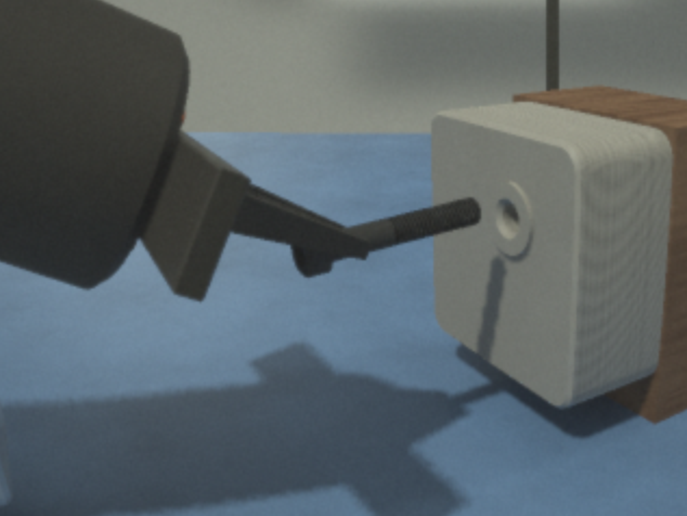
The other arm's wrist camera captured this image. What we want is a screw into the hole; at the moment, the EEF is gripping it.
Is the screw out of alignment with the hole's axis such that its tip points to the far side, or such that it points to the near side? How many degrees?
Far side, 2°
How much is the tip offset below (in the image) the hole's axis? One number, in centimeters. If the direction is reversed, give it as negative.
-0.4
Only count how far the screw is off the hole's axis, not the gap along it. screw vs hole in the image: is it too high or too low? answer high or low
high
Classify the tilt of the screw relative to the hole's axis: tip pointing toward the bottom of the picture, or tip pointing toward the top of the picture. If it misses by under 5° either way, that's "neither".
neither
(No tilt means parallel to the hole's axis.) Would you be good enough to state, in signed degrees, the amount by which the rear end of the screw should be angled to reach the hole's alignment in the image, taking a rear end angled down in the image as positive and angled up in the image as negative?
-3°
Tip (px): (473, 210)
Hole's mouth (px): (507, 218)
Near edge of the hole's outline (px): (515, 217)
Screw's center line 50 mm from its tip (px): (310, 252)
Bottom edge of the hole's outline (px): (509, 233)
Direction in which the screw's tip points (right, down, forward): [0.85, -0.17, 0.50]
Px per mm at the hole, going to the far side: 1.9
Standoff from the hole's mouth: 1.1 cm
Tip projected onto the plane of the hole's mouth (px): (506, 204)
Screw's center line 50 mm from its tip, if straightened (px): (305, 241)
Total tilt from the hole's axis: 4°
